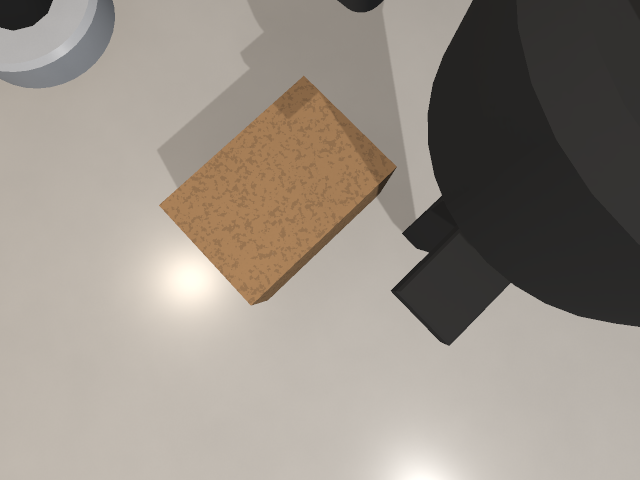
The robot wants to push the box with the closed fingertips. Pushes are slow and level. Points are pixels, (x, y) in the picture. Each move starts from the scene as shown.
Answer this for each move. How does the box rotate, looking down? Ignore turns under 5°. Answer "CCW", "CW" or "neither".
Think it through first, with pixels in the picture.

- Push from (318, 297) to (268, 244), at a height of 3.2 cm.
Center of mass: (284, 198)
Looking along the push, its line passes 2.2 cm left of the center of mass.
Pushing on the left turns it clockwise.
Answer: CW

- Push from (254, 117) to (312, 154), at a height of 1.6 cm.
Center of mass: (284, 198)
Looking along the push, its line passes 3.1 cm left of the center of mass.
Pushing on the left turns it clockwise.
Answer: CW

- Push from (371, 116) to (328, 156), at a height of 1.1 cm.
Center of mass: (284, 198)
Looking along the push, its line passes 0.4 cm right of the center of mass.
That leaves almost no lever to turn it.
Answer: neither

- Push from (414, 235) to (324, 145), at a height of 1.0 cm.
Center of mass: (284, 198)
Looking along the push, its line passes 3.9 cm right of the center of mass.
Pushing on the right turns it counterclockwise.
Answer: CCW

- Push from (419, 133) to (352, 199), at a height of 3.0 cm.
Center of mass: (284, 198)
Looking along the push, its line passes 2.6 cm left of the center of mass.
Pushing on the left turns it clockwise.
Answer: CW

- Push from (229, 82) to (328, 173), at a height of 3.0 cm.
Center of mass: (284, 198)
Looking along the push, its line passes 2.4 cm left of the center of mass.
Pushing on the left turns it clockwise.
Answer: CW
